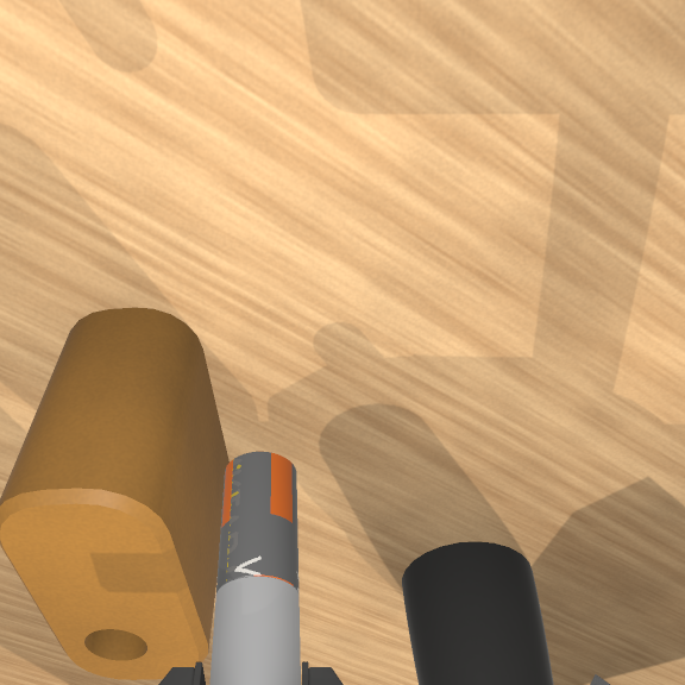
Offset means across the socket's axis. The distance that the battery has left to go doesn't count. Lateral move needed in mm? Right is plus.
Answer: -19.1 mm
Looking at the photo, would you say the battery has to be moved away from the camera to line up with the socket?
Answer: Yes
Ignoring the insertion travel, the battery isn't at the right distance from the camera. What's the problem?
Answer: It's too close to the camera.
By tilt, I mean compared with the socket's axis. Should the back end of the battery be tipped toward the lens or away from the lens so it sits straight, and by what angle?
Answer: Toward the lens, 2°
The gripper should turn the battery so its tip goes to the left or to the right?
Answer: So the tip goes to the right.
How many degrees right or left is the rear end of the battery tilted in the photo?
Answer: 3° right.
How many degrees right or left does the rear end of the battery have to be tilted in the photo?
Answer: 3° left.
